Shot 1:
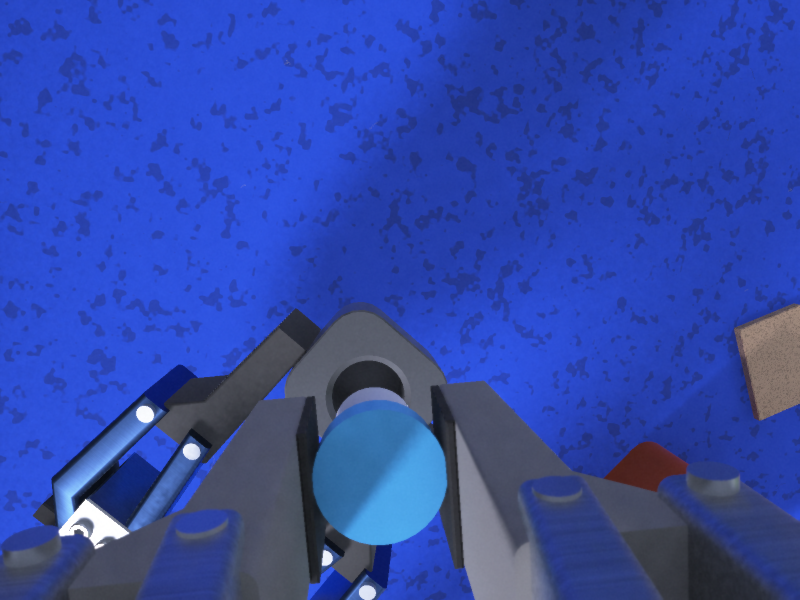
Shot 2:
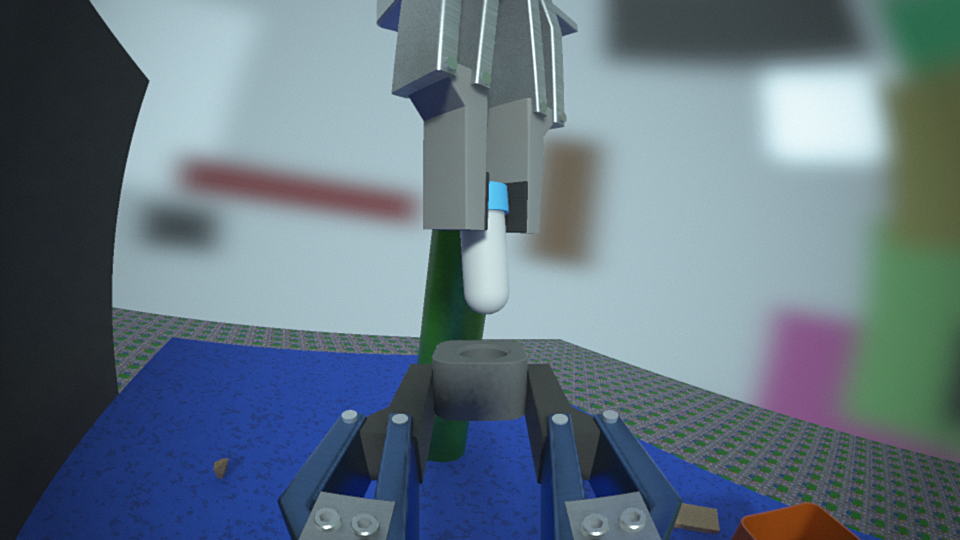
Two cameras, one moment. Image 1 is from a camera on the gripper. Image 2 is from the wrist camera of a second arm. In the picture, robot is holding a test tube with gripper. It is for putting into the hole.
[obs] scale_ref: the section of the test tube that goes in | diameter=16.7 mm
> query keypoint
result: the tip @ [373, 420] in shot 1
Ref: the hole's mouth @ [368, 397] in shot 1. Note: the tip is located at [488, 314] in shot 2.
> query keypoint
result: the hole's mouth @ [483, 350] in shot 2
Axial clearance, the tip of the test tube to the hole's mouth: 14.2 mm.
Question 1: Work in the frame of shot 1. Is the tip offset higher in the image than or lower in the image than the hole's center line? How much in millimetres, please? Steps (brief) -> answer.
Tip at [373, 420], hole at [368, 397]
Gap along the axis ≈ 14.2 mm
Pushed straight in, it lands at [371, 404]
Its miss has a component of 6.3 px toward the bottom of the picture
Scale that way ≈ 4.03 px/mm
Offset = 6.3 / 4.03 = 1.6 mm
=> lower, 1.6 mm
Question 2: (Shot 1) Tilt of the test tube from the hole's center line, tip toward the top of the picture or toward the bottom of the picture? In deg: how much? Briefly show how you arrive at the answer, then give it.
Tip at [373, 420]
30 mm back along its center line: [377, 451]
If it were straight, that would be at [377, 467]
The difference has a component of 16.0 px toward the top of the picture
At about 5.59 px/mm, that's 16.0 / 5.59 = 2.9 mm
Its back end leans asin(2.9 / 30) = 6° that way, so its tip points toward the bottom of the picture
=> down, 6°
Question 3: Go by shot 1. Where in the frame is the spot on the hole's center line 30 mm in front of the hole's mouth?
[370, 434]
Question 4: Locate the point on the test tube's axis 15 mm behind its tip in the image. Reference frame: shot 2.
[485, 273]
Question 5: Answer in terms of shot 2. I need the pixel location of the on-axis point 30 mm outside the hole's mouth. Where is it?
[483, 271]
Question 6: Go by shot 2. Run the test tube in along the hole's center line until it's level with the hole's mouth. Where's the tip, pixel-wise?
[488, 351]
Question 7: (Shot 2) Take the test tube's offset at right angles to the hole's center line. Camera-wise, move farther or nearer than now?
Farther
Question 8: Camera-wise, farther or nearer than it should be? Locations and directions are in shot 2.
Nearer
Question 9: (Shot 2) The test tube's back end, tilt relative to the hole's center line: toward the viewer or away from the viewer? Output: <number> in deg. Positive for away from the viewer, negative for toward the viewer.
4
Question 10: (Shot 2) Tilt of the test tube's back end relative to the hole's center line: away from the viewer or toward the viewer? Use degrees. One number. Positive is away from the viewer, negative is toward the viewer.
4
